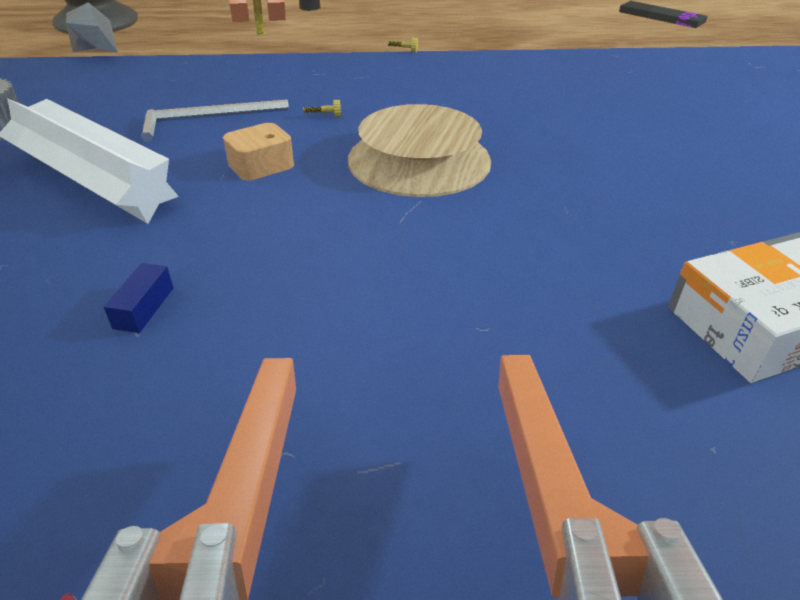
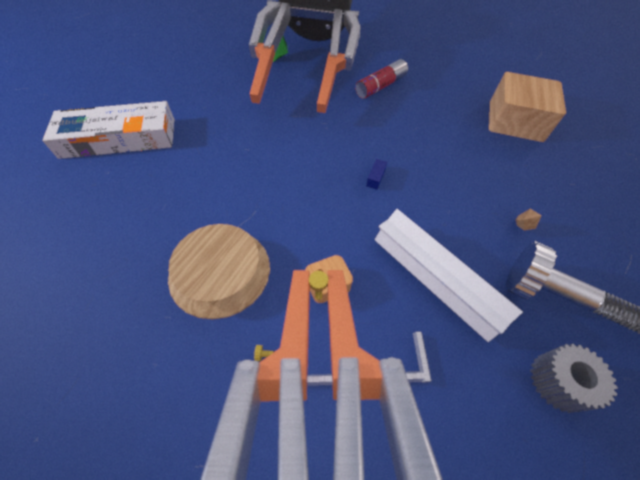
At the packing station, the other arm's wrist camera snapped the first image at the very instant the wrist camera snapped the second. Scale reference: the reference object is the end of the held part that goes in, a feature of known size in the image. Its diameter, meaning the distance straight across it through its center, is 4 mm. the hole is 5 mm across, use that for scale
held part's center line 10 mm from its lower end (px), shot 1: [258, 12]
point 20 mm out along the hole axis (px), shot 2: [320, 257]
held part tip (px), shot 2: [318, 296]
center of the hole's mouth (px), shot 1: [269, 136]
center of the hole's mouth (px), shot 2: [320, 272]
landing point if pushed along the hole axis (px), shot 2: [317, 320]
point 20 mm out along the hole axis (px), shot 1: [264, 96]
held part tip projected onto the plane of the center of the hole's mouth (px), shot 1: [270, 108]
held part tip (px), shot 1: [260, 33]
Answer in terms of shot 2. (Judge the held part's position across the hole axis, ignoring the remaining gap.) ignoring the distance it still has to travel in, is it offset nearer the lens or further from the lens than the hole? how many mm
nearer the lens, 33.9 mm
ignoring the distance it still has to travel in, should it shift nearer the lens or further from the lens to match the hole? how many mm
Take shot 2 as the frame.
further from the lens, 33.9 mm
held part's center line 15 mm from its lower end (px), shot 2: [318, 284]
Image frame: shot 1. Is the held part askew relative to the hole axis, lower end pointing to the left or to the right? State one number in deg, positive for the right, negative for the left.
-1
